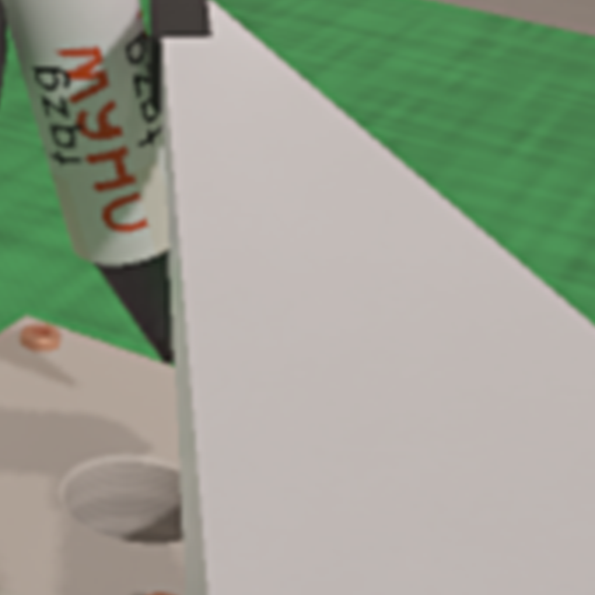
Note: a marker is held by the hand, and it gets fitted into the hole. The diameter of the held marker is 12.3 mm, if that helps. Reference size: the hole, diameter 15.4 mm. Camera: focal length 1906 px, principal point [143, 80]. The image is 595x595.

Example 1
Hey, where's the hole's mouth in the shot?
[141, 497]
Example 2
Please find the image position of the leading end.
[168, 361]
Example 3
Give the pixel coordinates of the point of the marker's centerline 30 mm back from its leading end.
[98, 102]
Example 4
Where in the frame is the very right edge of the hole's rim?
[219, 506]
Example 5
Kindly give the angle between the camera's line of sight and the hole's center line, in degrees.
59 deg
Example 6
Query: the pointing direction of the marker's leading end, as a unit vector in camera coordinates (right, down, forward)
[0.23, 0.88, 0.42]
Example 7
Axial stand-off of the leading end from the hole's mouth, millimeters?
10.6 mm
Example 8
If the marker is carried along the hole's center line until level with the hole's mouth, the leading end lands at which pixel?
[157, 452]
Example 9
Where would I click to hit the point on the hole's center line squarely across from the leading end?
[153, 402]
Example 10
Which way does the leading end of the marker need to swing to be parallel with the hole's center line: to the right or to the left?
Left
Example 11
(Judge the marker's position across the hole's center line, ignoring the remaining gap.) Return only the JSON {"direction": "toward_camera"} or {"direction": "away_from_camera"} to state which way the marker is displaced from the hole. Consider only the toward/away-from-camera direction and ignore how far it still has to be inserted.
{"direction": "away_from_camera"}
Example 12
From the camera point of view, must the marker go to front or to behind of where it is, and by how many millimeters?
To front, 9.0 mm
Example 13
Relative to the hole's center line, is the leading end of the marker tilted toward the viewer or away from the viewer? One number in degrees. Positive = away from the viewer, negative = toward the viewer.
8
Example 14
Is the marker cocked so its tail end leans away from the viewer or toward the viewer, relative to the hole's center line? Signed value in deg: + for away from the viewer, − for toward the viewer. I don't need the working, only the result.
-8
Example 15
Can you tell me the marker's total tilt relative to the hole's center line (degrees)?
20 deg
